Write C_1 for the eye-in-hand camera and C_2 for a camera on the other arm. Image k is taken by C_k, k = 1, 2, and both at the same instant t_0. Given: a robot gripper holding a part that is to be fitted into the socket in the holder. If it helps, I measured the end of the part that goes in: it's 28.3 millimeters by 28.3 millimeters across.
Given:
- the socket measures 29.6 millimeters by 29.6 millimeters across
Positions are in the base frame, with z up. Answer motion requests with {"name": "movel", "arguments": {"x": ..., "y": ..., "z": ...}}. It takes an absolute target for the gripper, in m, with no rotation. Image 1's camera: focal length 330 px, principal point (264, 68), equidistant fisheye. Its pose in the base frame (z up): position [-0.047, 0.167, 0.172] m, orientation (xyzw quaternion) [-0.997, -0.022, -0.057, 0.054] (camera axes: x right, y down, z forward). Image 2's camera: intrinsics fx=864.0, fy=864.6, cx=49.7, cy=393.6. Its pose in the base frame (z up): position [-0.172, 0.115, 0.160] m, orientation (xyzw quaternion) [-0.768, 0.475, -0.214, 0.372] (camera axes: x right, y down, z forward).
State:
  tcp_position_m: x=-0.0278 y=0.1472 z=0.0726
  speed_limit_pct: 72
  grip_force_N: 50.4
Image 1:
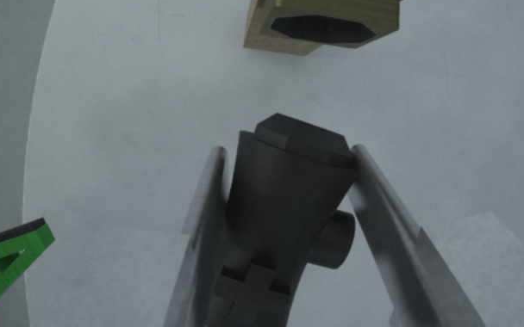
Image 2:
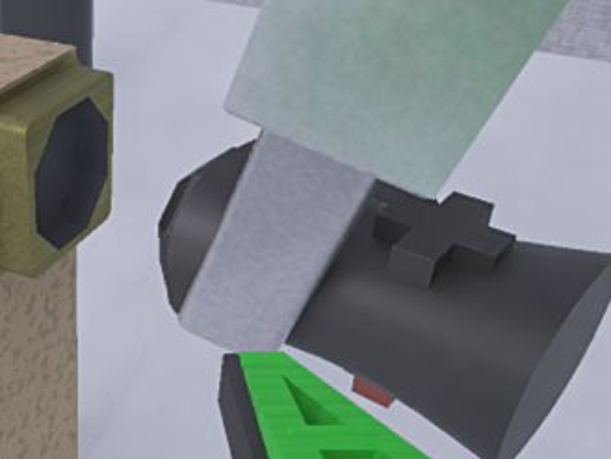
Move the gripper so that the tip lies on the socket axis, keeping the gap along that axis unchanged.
{"name": "movel", "arguments": {"x": -0.0273, "y": 0.1472, "z": 0.0750}}
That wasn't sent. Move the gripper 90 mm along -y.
{"name": "movel", "arguments": {"x": -0.0278, "y": 0.0572, "z": 0.0726}}
